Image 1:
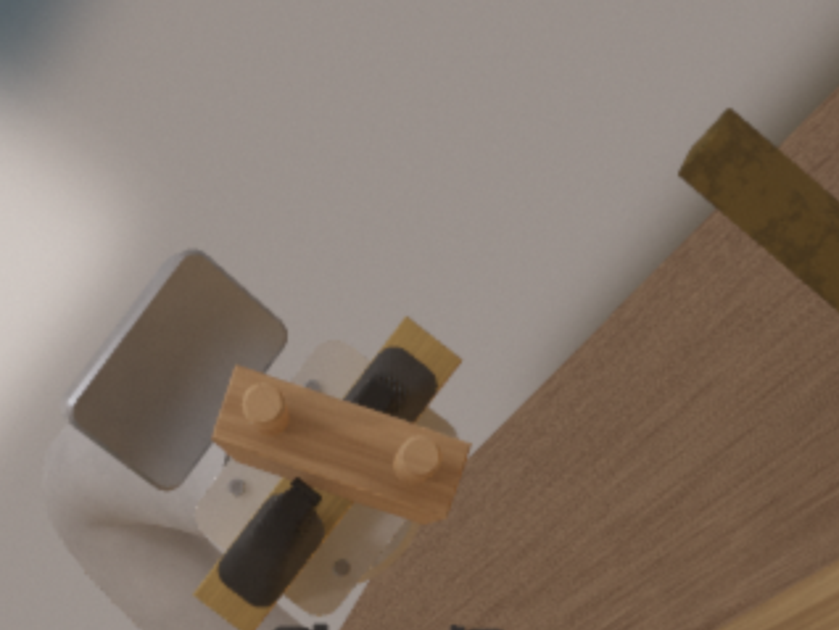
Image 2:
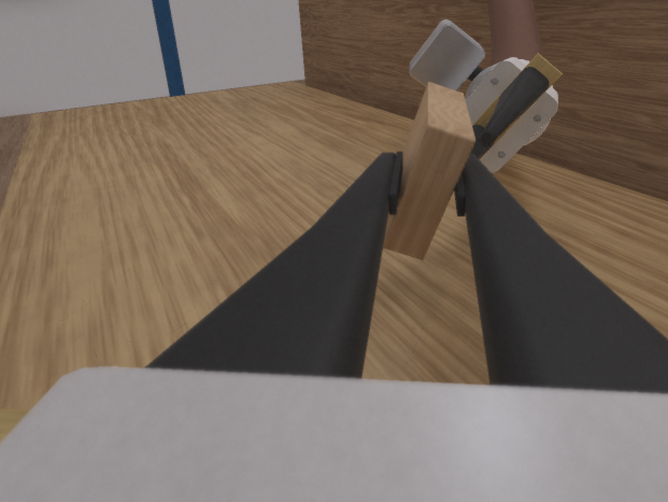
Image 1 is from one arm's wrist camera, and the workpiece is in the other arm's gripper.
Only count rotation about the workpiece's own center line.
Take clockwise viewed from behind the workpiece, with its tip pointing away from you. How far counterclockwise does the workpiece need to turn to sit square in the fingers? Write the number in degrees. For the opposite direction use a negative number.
+19
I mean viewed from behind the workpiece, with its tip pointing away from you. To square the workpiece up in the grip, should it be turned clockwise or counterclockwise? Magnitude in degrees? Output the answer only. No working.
Counterclockwise, 19°
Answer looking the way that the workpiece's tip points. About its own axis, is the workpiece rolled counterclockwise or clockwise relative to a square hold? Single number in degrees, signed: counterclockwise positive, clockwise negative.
-19
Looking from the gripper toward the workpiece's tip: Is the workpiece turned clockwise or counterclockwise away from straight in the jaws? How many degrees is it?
Clockwise, 19°
